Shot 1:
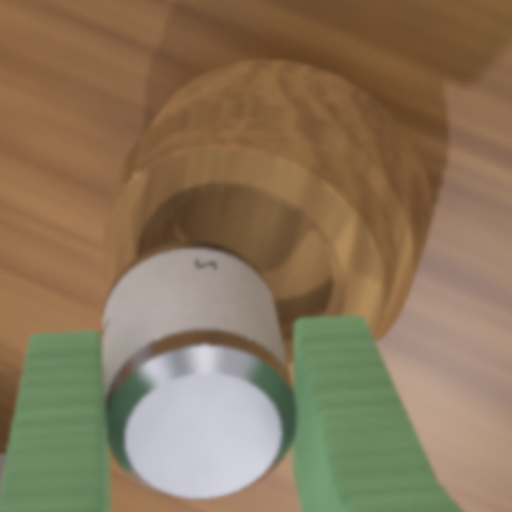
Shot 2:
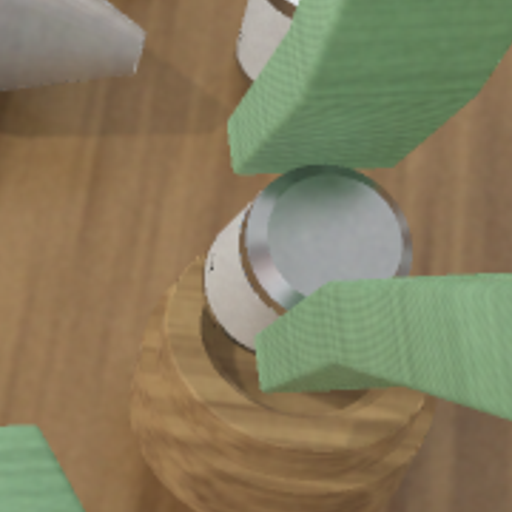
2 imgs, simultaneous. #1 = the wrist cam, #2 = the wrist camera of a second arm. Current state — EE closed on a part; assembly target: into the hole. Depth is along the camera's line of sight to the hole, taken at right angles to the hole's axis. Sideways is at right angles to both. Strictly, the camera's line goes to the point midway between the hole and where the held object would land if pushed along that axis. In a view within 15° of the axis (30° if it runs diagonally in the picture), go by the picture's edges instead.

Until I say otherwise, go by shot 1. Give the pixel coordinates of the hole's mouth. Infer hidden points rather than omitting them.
[239, 277]

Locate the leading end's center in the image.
[187, 305]

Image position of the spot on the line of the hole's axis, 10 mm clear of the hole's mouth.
[215, 323]

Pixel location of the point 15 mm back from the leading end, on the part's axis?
[196, 377]

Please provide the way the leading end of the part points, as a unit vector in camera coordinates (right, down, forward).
[-0.08, -0.47, 0.88]

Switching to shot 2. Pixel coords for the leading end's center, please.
[273, 288]

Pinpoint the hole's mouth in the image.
[299, 335]

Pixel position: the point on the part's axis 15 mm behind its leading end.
[307, 261]

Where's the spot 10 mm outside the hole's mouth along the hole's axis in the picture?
[316, 292]

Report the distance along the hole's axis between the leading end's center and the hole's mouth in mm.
3.2 mm

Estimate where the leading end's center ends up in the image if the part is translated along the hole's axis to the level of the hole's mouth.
[268, 302]

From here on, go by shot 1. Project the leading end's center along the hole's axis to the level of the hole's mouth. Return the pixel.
[195, 291]

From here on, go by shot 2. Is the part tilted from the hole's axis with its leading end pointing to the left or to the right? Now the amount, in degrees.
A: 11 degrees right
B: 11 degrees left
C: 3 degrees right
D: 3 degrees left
B

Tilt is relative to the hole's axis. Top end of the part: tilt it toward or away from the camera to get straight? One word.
away

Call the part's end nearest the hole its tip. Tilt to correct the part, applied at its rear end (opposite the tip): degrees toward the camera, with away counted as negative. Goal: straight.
-19°

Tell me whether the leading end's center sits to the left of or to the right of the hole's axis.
Left

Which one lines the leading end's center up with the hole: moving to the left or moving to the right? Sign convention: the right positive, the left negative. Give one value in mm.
+5.3

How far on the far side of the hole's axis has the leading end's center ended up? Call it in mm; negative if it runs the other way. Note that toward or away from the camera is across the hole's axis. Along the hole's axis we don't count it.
+3.6

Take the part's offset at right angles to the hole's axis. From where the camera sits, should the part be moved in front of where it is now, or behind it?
in front

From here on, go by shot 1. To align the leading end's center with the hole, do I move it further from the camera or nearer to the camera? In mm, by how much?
5.1 mm nearer

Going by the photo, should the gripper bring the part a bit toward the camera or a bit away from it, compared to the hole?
A bit toward the camera, 5.1 mm.
